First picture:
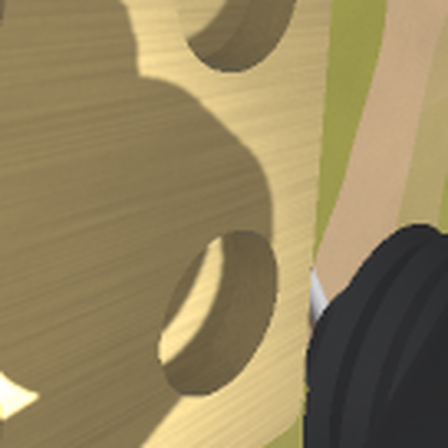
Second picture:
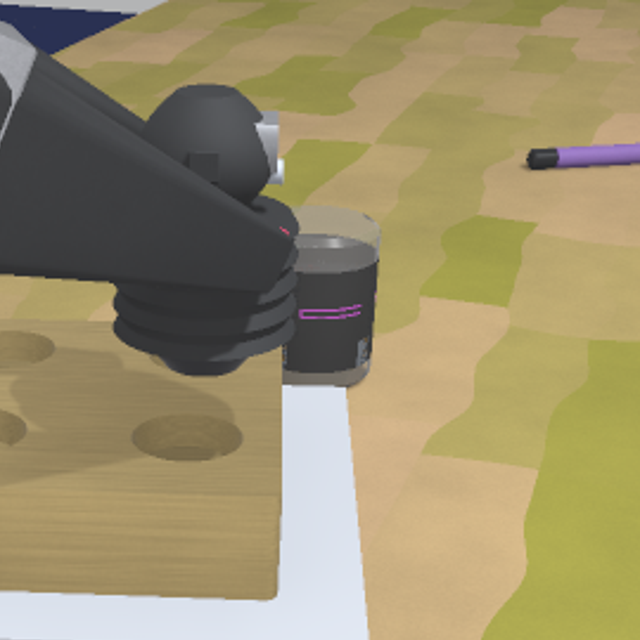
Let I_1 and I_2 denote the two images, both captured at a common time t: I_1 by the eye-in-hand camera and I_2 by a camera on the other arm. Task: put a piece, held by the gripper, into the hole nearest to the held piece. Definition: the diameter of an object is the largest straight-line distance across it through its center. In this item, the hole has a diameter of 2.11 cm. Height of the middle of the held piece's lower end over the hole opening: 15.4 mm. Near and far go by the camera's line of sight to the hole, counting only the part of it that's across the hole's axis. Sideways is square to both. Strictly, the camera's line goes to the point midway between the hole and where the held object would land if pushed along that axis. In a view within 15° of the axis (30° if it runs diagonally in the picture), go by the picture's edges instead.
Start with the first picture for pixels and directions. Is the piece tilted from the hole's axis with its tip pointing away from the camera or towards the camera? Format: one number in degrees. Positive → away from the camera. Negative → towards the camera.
0
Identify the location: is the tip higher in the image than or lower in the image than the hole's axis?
Higher
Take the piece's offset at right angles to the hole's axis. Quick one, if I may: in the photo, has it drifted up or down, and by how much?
Up, 1.1 mm
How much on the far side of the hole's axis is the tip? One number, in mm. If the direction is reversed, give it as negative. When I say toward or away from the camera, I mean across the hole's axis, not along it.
2.6
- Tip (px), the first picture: [339, 342]
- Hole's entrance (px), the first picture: [224, 312]
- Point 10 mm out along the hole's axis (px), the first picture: [289, 335]
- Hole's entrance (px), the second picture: [187, 436]
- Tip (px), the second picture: [203, 362]
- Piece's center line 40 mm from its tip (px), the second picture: [206, 141]
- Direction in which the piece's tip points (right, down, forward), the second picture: [0.00, 0.86, 0.51]
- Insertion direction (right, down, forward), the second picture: [0.00, 0.86, 0.51]
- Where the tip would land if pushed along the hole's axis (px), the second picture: [202, 438]
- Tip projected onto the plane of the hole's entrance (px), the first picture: [239, 308]
